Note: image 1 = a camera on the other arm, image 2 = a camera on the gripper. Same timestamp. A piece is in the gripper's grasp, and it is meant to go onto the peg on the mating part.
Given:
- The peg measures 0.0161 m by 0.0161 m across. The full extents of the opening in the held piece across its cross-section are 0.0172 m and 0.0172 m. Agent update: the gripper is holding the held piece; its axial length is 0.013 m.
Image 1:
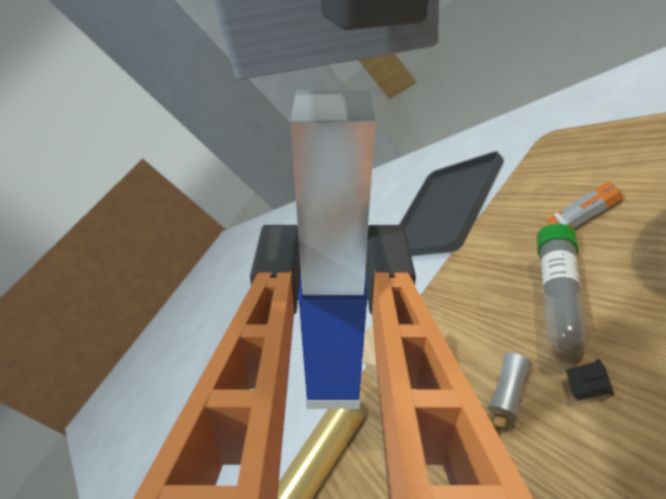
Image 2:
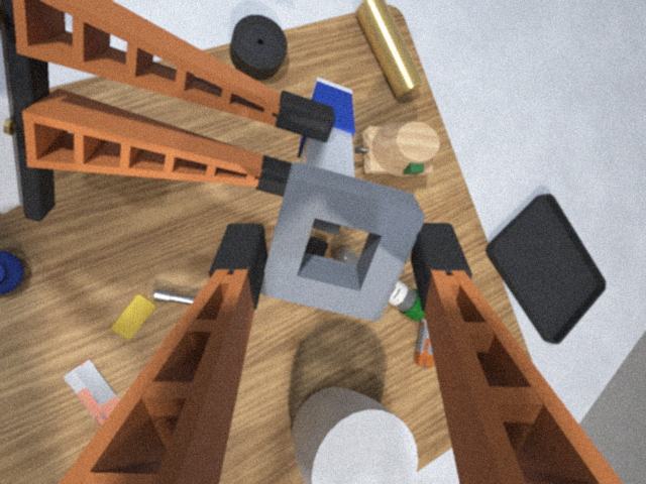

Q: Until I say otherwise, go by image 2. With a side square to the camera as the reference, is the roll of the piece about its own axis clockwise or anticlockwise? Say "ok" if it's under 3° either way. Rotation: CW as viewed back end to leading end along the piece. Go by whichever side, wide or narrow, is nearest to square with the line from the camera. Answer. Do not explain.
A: Clockwise
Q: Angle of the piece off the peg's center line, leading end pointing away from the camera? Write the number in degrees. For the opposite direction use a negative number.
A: +8
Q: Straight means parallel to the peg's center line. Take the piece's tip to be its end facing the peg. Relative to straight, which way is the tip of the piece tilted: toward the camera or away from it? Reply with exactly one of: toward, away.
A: away
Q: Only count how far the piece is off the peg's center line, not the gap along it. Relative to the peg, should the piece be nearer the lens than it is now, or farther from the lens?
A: Nearer
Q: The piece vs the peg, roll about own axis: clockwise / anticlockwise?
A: Anticlockwise
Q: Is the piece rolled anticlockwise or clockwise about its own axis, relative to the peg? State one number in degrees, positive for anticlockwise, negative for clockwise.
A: +3
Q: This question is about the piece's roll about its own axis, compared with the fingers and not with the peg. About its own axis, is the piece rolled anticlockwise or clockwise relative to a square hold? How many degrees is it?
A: Clockwise, 17°
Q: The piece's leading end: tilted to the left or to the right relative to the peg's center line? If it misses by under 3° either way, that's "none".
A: none
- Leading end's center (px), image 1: (330, 34)
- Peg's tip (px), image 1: (332, 104)
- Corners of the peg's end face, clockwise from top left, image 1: (295, 90), (370, 90), (375, 121), (290, 121)
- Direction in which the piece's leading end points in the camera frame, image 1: [0.14, 0.73, 0.67]
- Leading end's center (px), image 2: (336, 233)
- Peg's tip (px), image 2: (321, 207)
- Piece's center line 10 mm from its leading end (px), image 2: (338, 250)
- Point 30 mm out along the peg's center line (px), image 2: (316, 271)
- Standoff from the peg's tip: 12 mm
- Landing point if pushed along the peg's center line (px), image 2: (337, 211)
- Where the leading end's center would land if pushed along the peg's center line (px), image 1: (330, 95)
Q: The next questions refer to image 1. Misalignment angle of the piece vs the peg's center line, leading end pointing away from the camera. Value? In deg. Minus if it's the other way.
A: +1
